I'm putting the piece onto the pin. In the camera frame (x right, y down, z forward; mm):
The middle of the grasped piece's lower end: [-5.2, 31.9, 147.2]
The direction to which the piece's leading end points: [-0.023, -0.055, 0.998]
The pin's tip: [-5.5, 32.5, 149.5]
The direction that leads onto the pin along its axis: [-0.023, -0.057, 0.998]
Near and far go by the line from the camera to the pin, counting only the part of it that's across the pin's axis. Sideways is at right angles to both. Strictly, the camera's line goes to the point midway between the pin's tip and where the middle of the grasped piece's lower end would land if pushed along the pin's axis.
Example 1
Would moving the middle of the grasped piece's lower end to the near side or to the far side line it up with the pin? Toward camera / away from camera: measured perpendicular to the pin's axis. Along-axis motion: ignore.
far side

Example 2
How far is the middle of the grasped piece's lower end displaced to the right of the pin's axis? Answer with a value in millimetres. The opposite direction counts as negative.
+0.3

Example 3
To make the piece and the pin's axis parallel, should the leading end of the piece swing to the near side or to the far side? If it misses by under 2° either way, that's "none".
none
